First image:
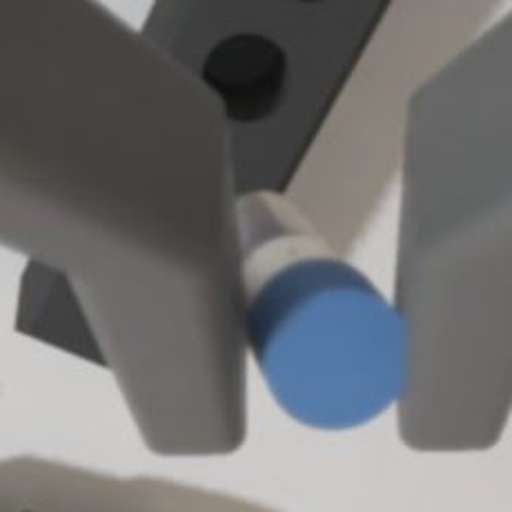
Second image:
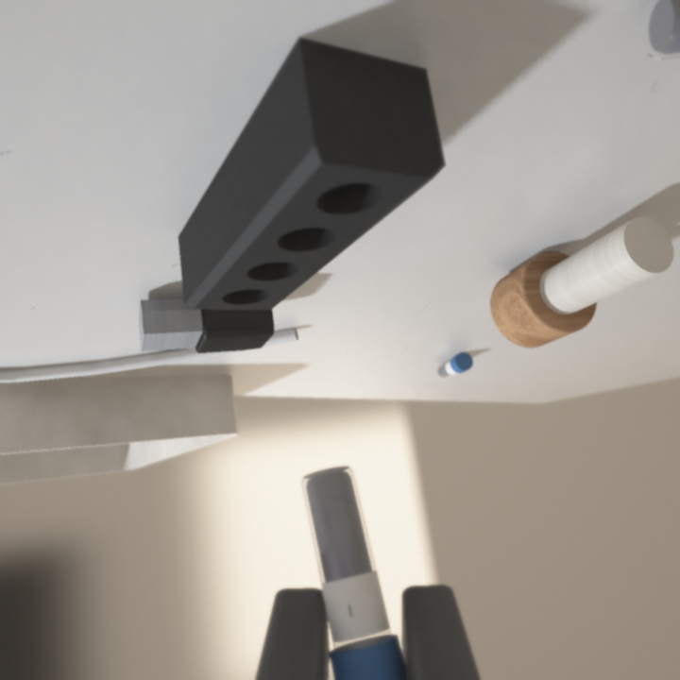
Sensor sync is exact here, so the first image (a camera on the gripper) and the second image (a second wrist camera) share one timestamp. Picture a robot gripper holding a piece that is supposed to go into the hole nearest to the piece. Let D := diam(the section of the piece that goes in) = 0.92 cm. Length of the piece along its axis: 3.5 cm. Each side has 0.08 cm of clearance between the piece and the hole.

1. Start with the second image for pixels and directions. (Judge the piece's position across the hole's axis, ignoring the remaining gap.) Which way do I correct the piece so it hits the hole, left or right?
right
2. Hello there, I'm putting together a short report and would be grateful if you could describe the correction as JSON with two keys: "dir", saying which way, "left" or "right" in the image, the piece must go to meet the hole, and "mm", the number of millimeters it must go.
{"dir": "right", "mm": 2.2}
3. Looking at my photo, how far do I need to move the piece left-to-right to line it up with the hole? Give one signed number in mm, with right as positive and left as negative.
+2.2 mm
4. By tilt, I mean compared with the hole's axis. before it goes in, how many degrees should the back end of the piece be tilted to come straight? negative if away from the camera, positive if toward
-8°
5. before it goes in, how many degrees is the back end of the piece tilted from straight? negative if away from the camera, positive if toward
+8°
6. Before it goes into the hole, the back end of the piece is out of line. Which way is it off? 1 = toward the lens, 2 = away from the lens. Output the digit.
1
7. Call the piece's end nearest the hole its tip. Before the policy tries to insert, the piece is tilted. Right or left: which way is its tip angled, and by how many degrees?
Left, 5 degrees
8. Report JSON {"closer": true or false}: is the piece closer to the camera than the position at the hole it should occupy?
{"closer": false}
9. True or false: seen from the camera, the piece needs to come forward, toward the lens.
True
